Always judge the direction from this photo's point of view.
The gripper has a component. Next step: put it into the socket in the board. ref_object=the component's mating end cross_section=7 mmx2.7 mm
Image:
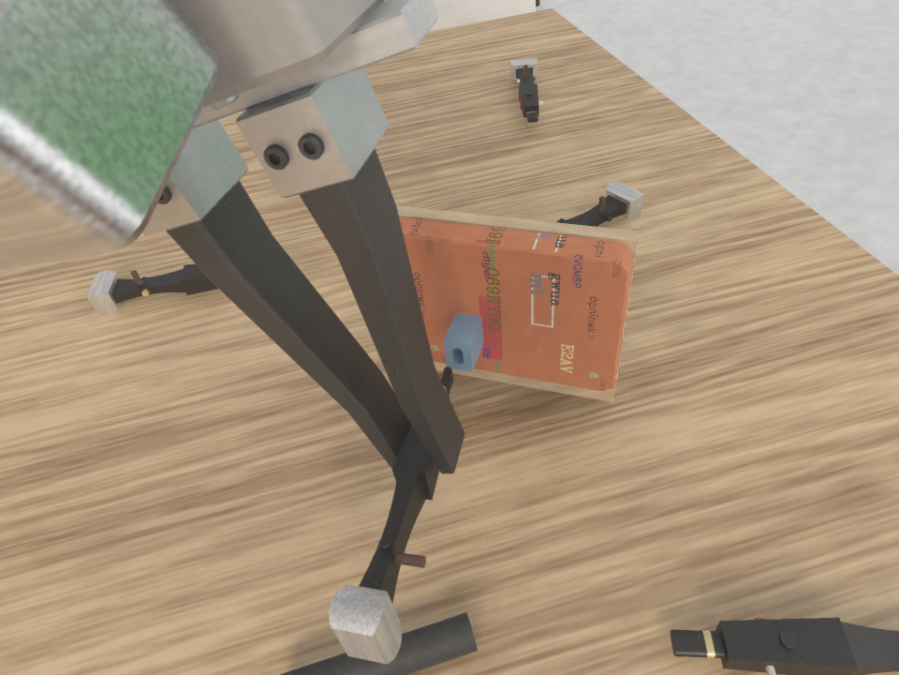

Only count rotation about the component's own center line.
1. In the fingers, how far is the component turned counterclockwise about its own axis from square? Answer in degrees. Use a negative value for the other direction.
-13.8
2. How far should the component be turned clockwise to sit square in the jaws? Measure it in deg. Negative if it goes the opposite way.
-13.8
